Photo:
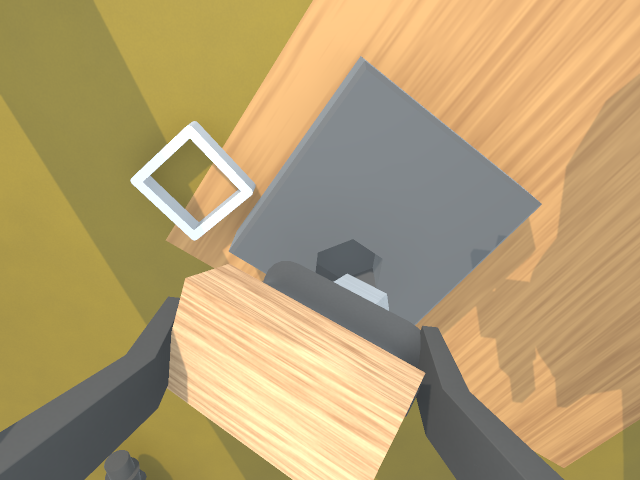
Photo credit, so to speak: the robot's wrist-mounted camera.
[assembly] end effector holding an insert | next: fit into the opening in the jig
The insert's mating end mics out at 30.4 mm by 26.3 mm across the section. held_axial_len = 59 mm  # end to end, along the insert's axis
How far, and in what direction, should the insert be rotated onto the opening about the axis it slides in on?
19 degrees clockwise
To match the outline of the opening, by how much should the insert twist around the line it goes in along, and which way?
Clockwise, 19°.
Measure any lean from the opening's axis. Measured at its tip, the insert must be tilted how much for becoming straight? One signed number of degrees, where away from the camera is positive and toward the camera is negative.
-20°
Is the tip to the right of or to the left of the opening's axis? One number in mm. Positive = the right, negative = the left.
1
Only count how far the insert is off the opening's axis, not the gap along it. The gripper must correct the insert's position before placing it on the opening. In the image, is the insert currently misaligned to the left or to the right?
To the right
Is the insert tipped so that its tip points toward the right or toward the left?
Its tip points toward the right.
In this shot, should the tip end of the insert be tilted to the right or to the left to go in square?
It should be tilted to the left.
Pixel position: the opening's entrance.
(347, 271)
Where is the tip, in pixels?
(354, 314)
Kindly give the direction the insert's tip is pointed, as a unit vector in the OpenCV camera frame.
[0.42, -0.15, 0.89]
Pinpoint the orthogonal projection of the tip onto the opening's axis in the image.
(351, 316)
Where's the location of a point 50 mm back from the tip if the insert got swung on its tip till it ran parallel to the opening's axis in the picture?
(366, 440)
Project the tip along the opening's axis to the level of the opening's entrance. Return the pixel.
(350, 270)
